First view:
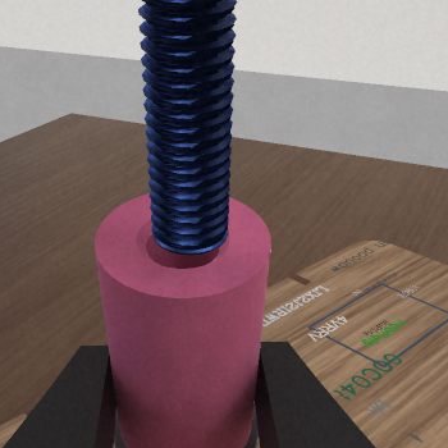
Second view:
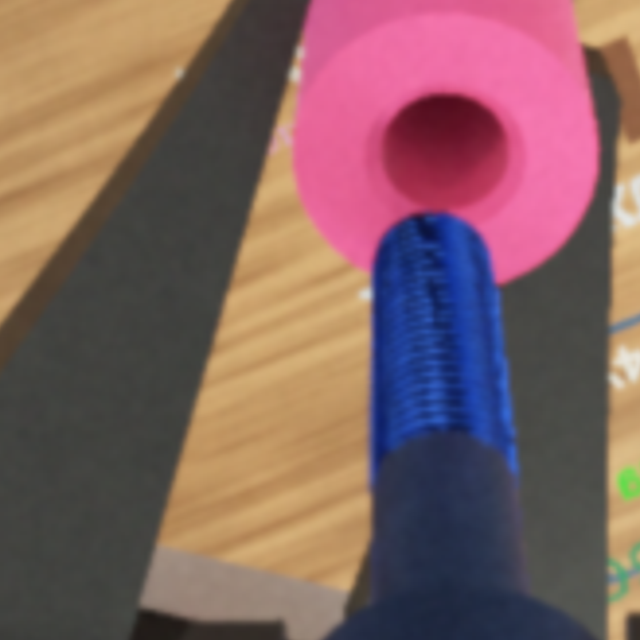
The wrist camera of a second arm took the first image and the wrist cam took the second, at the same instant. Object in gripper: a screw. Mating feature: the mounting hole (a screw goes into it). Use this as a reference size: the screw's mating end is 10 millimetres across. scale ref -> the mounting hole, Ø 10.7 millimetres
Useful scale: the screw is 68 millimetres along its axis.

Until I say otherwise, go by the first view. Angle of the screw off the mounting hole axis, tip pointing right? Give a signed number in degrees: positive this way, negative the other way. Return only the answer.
0
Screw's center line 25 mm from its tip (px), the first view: [187, 29]
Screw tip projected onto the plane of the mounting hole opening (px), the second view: [431, 231]
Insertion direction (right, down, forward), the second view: [-0.05, -0.58, 0.81]
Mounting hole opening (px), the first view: [183, 238]
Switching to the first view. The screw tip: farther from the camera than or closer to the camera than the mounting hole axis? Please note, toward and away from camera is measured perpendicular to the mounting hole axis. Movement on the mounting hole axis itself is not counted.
Closer
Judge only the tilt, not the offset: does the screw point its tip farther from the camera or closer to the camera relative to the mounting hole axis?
Closer
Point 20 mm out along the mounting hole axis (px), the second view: [449, 278]
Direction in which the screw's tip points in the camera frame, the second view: [-0.06, -0.53, 0.84]
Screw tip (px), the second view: [431, 263]
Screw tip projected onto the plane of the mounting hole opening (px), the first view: [190, 268]
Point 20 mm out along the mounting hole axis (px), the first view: [181, 104]
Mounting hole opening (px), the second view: [445, 159]
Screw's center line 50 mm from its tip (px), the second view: [451, 623]
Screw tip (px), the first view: [190, 234]
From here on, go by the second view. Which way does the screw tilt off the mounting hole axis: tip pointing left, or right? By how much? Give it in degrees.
Left, 1°
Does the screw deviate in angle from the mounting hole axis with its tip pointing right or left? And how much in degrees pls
Left, 1°
